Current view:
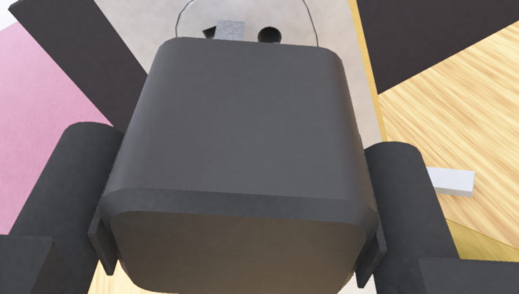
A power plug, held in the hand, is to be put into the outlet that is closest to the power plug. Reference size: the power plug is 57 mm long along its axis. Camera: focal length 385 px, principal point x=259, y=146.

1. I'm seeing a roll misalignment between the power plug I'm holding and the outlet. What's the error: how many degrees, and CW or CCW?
26° CW
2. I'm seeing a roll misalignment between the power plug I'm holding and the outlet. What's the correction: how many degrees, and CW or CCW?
26° CCW
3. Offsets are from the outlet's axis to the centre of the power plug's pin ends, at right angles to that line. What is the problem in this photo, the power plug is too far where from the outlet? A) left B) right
B
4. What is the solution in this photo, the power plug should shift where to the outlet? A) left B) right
A
